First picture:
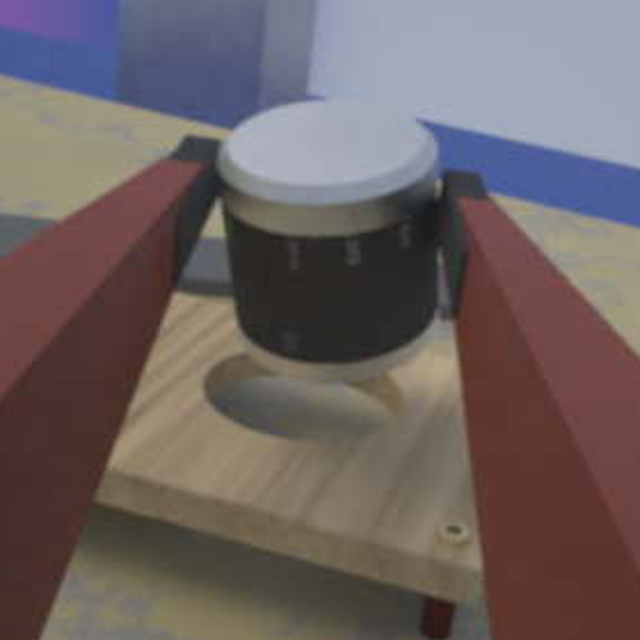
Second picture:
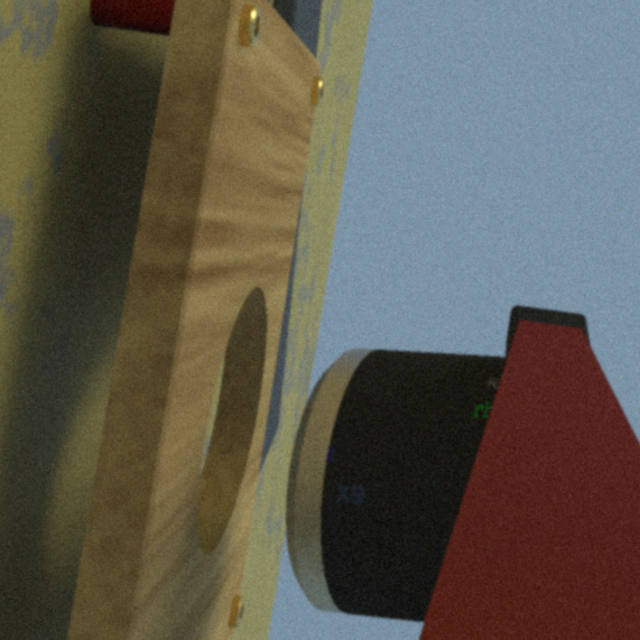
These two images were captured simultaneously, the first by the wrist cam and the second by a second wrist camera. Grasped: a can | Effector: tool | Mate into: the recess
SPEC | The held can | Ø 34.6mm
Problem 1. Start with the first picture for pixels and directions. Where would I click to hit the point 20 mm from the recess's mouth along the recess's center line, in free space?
[317, 288]

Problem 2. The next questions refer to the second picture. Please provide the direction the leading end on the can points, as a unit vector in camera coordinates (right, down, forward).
[-0.98, -0.02, 0.19]

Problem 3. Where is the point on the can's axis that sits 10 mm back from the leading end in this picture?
[400, 479]

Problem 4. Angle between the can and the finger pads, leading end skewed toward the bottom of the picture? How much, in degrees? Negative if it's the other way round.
+10

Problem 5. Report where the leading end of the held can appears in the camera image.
[331, 473]

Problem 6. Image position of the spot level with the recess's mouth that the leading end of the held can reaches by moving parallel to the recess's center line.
[225, 461]

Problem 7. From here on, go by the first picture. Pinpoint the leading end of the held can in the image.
[339, 328]

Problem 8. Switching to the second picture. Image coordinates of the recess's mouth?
[235, 416]

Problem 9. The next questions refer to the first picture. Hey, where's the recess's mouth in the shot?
[305, 390]

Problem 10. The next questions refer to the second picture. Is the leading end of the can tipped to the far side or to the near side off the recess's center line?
Far side

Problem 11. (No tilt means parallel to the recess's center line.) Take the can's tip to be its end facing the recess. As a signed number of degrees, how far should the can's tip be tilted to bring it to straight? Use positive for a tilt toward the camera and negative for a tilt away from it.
+16°

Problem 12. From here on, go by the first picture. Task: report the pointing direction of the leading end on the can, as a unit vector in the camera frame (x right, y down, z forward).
[0.01, 0.85, 0.53]

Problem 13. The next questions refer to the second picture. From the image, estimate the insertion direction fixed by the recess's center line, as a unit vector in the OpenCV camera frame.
[-0.99, -0.14, -0.06]

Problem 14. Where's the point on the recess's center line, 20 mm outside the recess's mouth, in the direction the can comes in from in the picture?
[377, 434]

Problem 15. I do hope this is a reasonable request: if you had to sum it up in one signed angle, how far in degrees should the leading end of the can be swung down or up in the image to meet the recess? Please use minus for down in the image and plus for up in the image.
+2°

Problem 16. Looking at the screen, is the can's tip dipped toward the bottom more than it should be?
Yes

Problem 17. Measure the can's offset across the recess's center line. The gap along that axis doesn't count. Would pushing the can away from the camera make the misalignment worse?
No

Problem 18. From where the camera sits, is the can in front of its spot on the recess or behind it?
in front

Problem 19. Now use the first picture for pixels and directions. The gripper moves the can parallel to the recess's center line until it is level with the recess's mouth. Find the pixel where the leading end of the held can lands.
[329, 403]

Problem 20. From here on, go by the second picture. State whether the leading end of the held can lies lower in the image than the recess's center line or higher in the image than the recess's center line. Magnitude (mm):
6.0 mm lower
